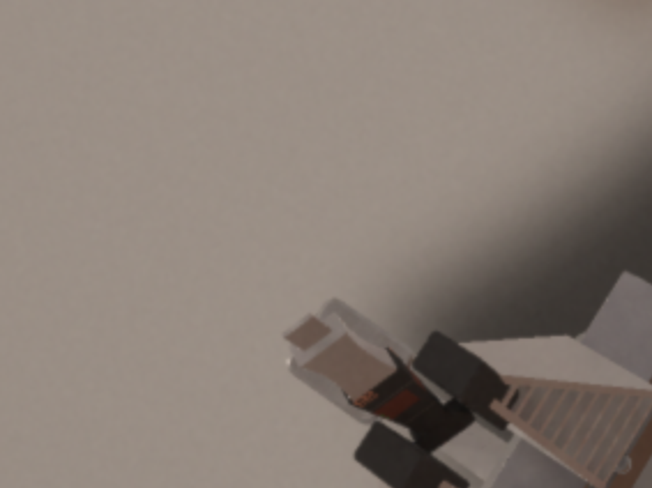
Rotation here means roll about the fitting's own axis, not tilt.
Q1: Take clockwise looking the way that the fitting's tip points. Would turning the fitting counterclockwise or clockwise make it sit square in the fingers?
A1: clockwise
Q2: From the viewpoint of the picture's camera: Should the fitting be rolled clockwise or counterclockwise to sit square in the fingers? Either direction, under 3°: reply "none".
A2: counterclockwise
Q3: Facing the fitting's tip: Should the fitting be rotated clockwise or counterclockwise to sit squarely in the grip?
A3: counterclockwise
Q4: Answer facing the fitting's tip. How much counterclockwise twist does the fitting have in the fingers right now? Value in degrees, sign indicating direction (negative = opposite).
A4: -23
